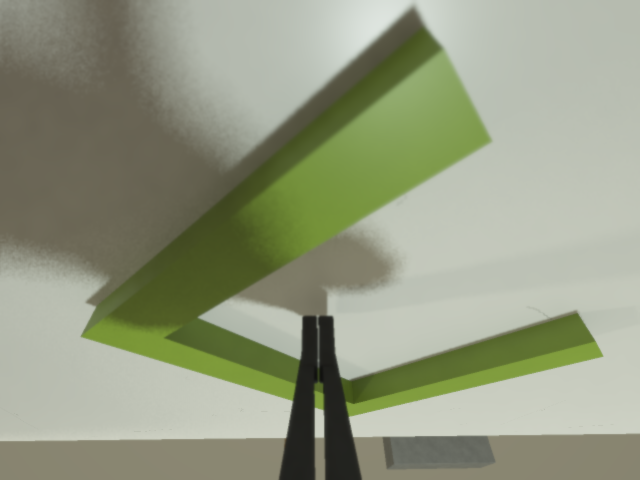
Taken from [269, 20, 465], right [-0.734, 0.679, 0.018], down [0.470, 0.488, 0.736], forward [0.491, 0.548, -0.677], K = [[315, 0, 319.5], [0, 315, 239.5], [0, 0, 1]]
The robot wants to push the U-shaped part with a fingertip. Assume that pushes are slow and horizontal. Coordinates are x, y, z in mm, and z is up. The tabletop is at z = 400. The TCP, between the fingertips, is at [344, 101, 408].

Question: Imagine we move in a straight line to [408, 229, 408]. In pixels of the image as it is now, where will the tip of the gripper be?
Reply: [375, 418]

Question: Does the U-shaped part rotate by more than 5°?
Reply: No

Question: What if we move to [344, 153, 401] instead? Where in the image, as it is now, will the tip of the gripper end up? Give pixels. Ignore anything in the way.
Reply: [390, 348]

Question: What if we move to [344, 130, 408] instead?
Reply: [364, 349]

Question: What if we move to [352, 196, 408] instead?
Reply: [422, 389]

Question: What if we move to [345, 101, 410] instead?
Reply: [315, 330]

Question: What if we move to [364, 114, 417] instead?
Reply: [303, 372]

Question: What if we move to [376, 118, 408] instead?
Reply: [291, 362]
